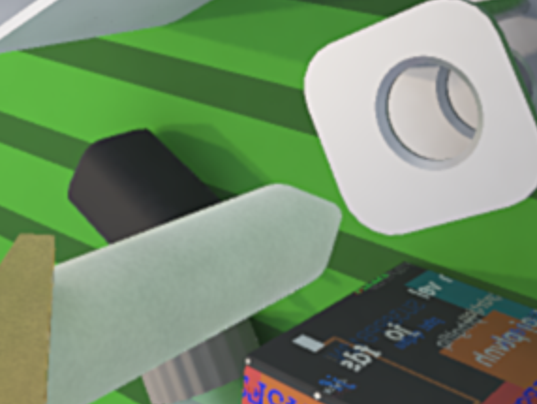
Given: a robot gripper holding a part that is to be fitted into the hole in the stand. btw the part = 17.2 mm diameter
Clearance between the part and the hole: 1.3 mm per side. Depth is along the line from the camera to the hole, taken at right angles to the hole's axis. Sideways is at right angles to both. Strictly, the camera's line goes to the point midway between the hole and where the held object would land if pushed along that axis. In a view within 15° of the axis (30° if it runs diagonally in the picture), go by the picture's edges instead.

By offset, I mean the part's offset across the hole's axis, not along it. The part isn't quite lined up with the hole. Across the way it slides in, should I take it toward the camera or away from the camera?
toward

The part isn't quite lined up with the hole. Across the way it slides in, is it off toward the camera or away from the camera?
away

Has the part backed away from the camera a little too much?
Yes

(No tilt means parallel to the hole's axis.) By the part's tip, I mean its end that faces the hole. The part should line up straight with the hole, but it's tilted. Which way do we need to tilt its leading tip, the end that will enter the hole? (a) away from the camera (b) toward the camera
b

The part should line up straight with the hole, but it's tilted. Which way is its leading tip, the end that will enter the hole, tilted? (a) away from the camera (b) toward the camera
a

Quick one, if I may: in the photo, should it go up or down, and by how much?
Up, 10 mm
